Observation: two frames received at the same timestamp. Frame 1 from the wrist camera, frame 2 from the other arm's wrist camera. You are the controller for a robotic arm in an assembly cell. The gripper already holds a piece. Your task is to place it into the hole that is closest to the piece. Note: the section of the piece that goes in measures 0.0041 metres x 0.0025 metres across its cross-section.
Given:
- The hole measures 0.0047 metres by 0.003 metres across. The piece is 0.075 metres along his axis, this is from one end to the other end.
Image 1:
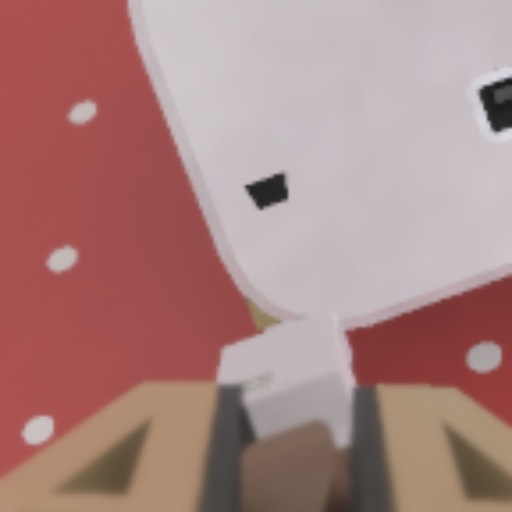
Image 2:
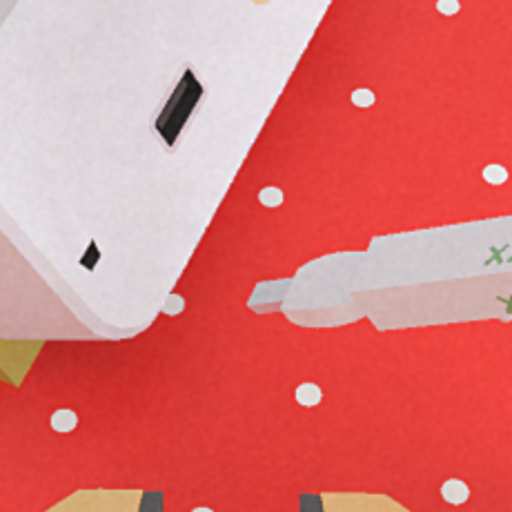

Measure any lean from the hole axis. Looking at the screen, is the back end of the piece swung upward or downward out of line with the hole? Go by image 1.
upward

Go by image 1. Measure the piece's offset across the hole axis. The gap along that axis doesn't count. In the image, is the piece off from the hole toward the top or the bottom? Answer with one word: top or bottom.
bottom

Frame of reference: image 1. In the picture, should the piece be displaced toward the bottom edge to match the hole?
No

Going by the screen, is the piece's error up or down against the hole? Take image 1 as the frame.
The error is down on the screen.

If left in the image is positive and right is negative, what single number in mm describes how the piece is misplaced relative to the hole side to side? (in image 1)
-3 mm

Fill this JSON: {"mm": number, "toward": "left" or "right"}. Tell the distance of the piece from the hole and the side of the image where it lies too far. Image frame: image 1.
{"mm": 3, "toward": "right"}

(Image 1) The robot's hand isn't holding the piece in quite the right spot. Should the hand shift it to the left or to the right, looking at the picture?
It should shift it to the left.
